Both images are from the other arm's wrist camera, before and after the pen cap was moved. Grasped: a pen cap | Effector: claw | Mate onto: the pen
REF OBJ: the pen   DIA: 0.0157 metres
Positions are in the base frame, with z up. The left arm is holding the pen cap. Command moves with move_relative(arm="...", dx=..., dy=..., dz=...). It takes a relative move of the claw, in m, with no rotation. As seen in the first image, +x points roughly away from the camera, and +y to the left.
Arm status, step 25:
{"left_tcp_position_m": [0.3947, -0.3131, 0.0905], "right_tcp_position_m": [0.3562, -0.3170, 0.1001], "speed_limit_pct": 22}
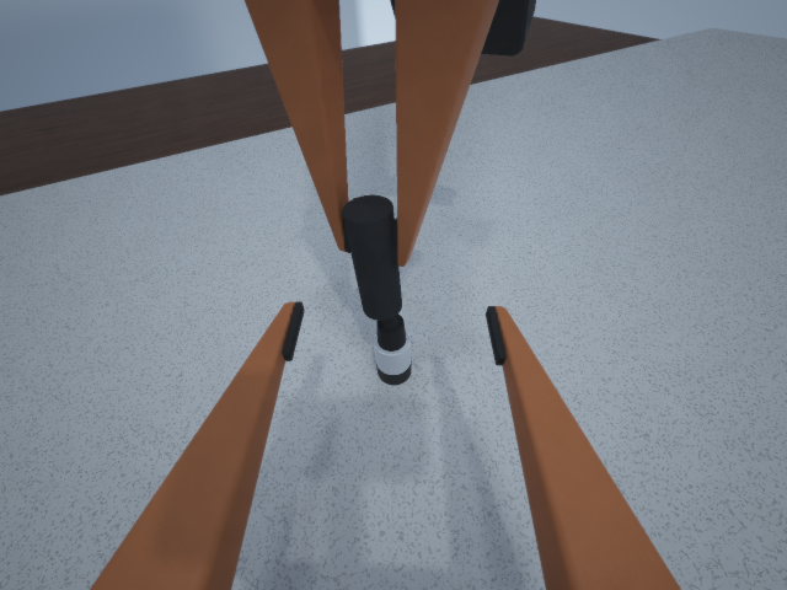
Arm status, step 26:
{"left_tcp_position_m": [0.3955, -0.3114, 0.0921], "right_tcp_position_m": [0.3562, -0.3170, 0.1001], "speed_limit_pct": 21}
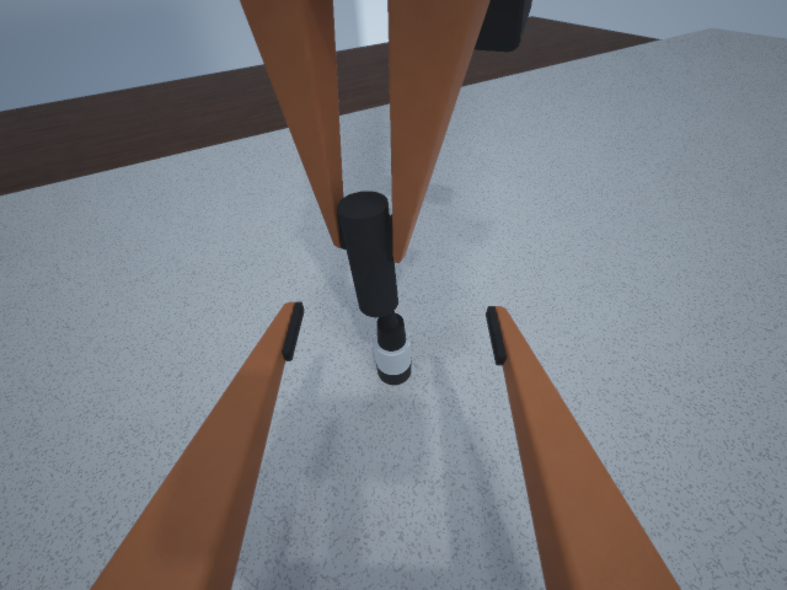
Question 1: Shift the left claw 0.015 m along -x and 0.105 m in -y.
move_relative(arm="left", dx=-0.0150, dy=-0.1050, dz=0.0000)

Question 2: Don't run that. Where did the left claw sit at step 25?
[0.3947, -0.3131, 0.0905]

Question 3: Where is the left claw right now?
[0.3955, -0.3114, 0.0921]
